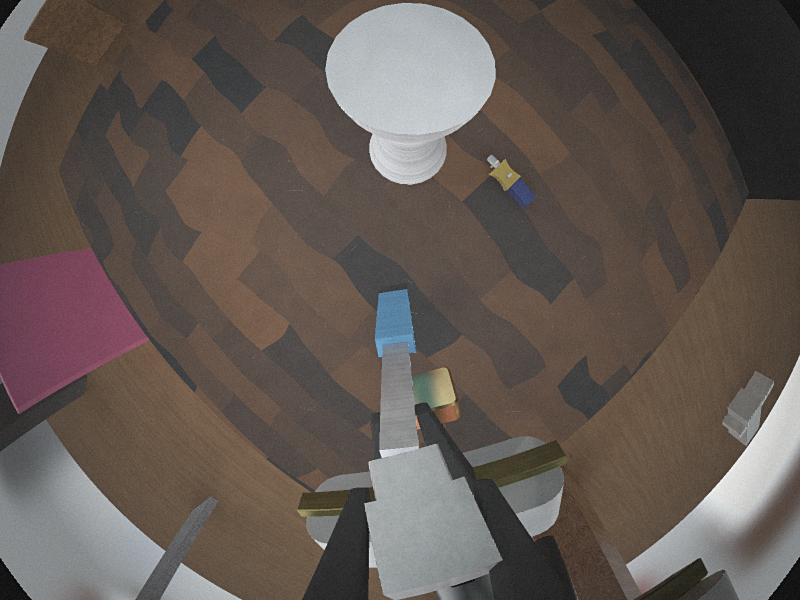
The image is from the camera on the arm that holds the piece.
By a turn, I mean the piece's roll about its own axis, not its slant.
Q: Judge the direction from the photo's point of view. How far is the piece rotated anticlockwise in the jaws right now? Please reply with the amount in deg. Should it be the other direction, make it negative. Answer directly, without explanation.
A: 7

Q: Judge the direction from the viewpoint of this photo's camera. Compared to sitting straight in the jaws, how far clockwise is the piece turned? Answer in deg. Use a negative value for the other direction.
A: -7

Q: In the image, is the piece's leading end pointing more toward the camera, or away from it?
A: Away

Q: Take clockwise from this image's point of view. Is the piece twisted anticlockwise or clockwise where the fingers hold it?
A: Anticlockwise
